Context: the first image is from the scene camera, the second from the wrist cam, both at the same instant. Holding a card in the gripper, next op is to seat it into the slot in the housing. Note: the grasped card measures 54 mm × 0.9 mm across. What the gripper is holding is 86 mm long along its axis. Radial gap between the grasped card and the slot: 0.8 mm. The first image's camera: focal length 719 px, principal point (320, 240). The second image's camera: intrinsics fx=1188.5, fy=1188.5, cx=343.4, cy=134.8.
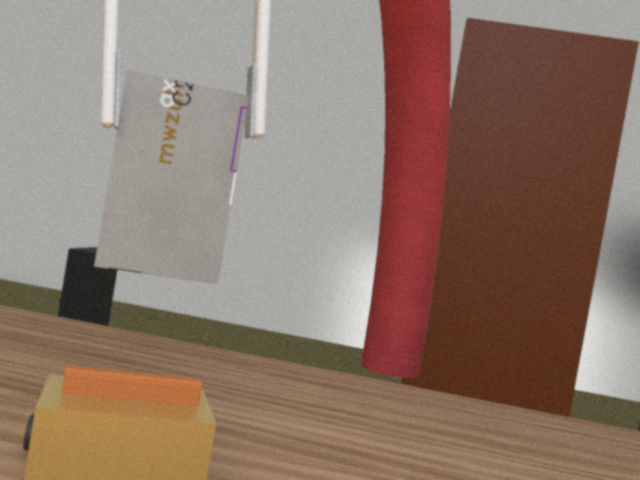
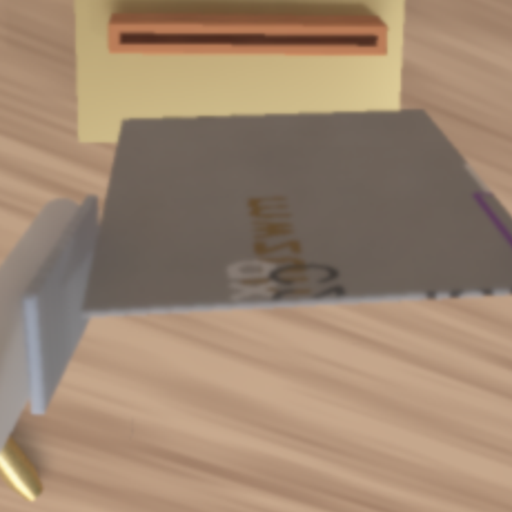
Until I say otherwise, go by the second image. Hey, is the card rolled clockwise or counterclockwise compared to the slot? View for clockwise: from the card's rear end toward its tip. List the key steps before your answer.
Across its tip, its midline runs from (130, 120) to (415, 111)
Matched to the slot, that would run from (130, 115) to (415, 116)
So it's rolled about 2° counterclockwise
Final answer: Counterclockwise
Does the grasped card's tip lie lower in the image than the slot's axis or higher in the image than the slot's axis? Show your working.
Tip at (275, 115), slot at (250, 39)
Gap along the axis ≈ 46.0 mm
Pushed straight in, it lands at (260, 60)
Its miss has a component of 21.5 px down in the image
Scale that way ≈ 4.55 px/mm
Offset = 21.5 / 4.55 = 4.7 mm
Final answer: Lower
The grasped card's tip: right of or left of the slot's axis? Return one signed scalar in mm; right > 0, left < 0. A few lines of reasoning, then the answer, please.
Tip at (275, 115), slot at (250, 39)
Gap along the axis ≈ 46.0 mm
Pushed straight in, it lands at (260, 60)
Its miss has a component of 9.5 px right
Scale that way ≈ 4.64 px/mm
Offset = 9.5 / 4.64 = 2.0 mm
Final answer: 2.0
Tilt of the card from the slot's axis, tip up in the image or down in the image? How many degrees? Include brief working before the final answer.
Tip at (275, 115)
50 mm back along its center line: (301, 201)
If it were straight, that would be at (300, 208)
The difference has a component of 7.6 px up in the image
At about 6.79 px/mm, that's 7.6 / 6.79 = 1.1 mm
Its rear end leans asin(1.1 / 50) = 1° that way, so its tip points down in the image
Final answer: 1 degree down
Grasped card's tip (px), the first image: (157, 275)
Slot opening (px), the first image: (135, 374)
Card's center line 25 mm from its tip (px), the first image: (166, 219)
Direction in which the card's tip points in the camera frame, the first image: [-0.17, 0.99, 0.01]
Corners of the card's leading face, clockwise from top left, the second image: (130, 118), (415, 108), (415, 113), (130, 123)
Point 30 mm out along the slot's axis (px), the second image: (258, 70)
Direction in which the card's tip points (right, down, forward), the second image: [-0.13, -0.25, 0.96]
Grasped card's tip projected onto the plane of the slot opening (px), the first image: (140, 377)
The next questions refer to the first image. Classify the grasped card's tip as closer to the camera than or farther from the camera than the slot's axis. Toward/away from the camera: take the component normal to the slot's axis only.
Closer
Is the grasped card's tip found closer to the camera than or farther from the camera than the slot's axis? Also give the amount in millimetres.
4.5 mm closer
